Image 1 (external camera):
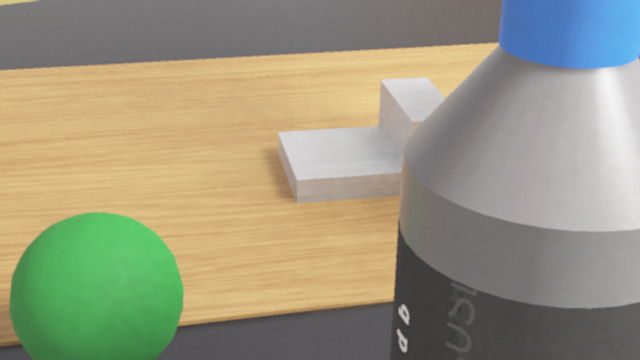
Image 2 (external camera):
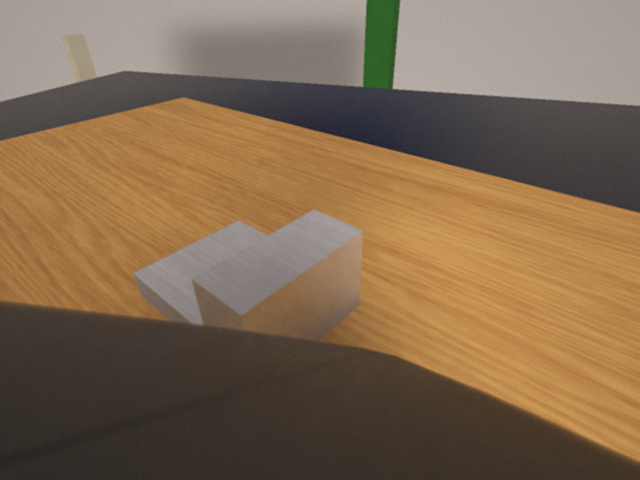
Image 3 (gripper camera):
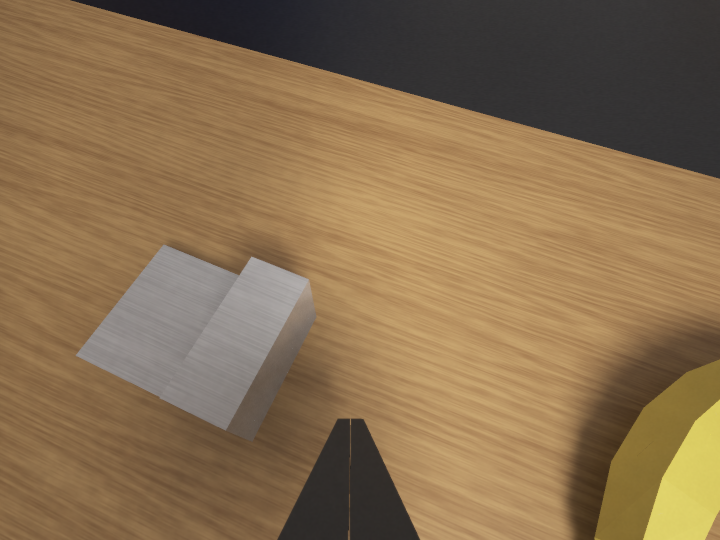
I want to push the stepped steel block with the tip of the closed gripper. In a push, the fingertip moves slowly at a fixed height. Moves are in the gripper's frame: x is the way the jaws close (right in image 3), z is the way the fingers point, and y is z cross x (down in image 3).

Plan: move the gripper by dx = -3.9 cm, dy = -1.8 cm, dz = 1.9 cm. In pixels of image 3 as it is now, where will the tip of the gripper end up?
[249, 354]

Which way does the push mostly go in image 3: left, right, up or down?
left

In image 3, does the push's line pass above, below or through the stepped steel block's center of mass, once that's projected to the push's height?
Through it

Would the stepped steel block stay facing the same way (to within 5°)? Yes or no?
Yes

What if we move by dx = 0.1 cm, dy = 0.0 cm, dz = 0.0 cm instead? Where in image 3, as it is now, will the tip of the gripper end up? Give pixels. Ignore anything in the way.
[352, 428]

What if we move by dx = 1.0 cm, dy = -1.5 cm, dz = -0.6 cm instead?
[381, 403]

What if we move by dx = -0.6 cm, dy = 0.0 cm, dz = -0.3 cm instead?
[332, 434]

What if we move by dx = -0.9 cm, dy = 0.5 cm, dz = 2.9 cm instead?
[328, 391]

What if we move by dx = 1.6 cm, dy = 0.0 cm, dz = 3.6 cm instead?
[388, 372]

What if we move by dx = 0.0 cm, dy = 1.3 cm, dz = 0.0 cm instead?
[350, 459]
